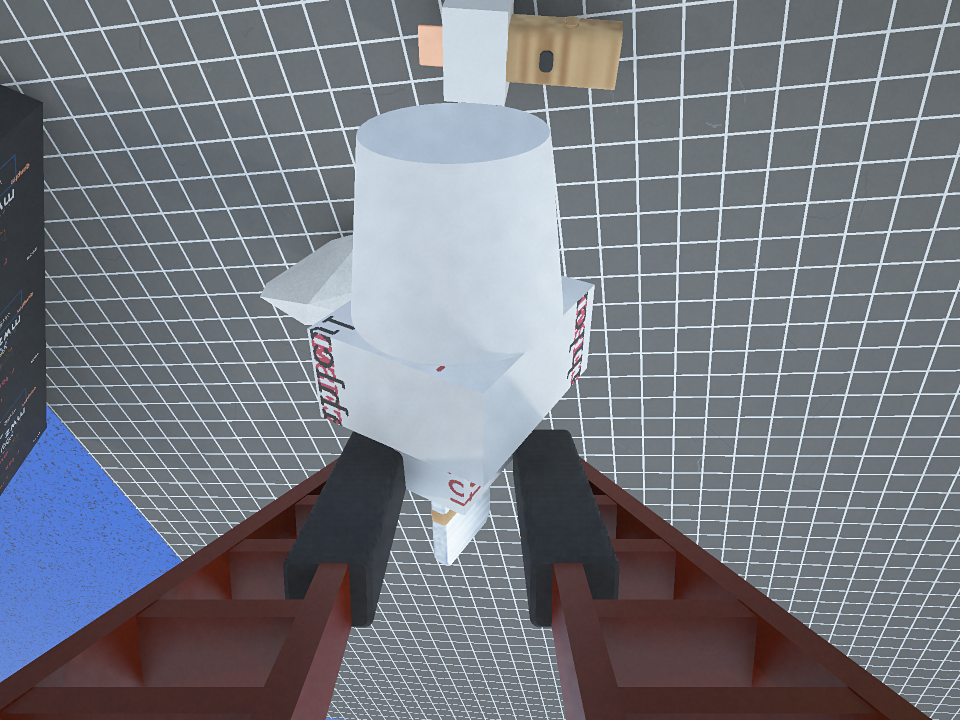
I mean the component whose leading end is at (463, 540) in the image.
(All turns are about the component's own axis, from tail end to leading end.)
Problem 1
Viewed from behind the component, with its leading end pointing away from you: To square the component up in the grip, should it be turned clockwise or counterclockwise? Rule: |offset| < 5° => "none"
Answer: Counterclockwise
